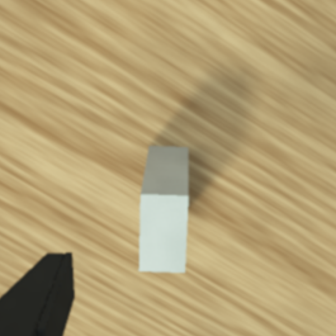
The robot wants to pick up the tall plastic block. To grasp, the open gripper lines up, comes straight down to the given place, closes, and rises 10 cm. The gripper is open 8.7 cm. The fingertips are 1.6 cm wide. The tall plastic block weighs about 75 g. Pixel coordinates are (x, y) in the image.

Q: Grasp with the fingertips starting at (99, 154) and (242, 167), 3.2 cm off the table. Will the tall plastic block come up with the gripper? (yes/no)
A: yes
